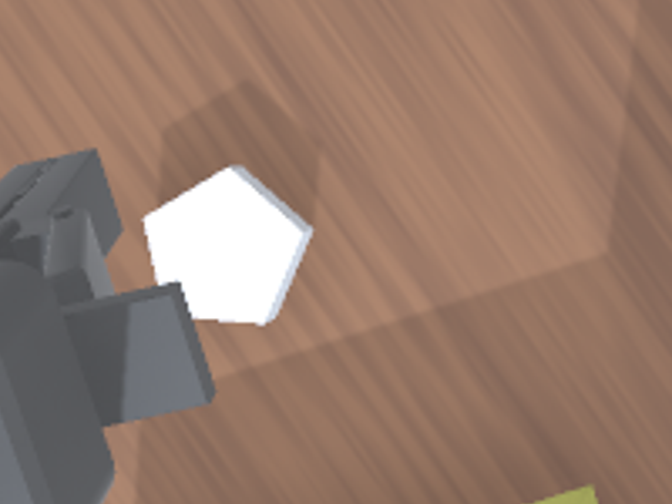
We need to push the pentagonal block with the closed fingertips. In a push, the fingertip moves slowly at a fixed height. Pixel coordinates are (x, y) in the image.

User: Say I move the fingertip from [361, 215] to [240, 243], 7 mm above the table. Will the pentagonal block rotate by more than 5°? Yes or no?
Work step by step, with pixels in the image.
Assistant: In the image, it goes mostly left.
The center of mass is at [227, 249].
The push's line passes through the center of mass.
Pushing left, through the center of mass, slides it with almost no turn.
Answer: No
